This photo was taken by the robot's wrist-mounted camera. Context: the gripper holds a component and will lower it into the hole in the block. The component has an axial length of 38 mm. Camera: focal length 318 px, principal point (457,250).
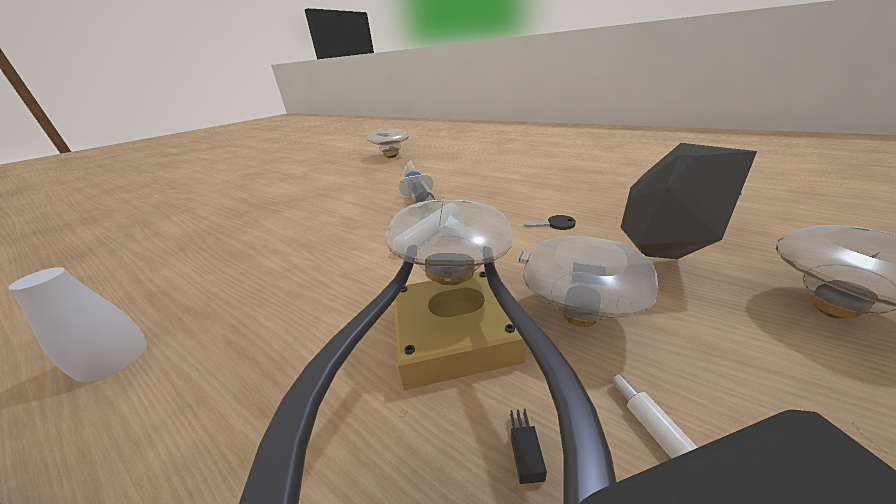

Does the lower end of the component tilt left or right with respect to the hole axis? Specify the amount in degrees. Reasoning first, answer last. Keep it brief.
Lower end at (449,280)
30 mm back along its center line: (449,229)
If it were straight, that would be at (444,229)
The difference has a component of 5.5 px right
At about 2.11 px/mm, that's 5.5 / 2.11 = 2.6 mm
Its rear end leans asin(2.6 / 30) = 5° that way, so its lower end points left
So: 5° left
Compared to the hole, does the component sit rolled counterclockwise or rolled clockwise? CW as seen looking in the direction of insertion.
clockwise
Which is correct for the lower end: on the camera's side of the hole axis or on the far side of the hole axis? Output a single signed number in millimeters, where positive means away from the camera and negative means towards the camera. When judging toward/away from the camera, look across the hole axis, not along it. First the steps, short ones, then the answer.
Lower end at (449,280), hole at (456,301)
Gap along the axis ≈ 5.0 mm
Pushed straight in, it lands at (450,288)
Its miss has a component of 13.8 px away from the camera
Scale that way ≈ 1.23 px/mm
Offset = 13.8 / 1.23 = 11.2 mm
So: 11.2
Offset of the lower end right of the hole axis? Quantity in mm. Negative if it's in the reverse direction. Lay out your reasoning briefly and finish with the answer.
Lower end at (449,280), hole at (456,301)
Gap along the axis ≈ 5.0 mm
Pushed straight in, it lands at (450,288)
Its miss has a component of 4.5 px left
Scale that way ≈ 1.94 px/mm
Offset = 4.5 / 1.94 = 2.3 mm
So: -2.3
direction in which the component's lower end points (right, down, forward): [-0.01, 0.86, 0.51]
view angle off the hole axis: 50°
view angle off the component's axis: 54°
